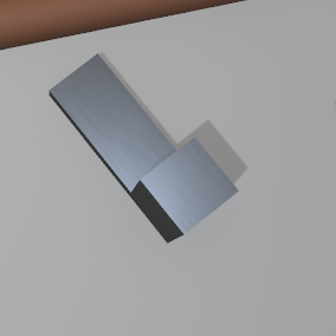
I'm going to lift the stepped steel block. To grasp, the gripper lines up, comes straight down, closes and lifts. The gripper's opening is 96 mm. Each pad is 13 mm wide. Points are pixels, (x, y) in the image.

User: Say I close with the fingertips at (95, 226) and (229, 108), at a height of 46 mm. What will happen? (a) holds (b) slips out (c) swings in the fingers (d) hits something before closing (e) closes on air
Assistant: a
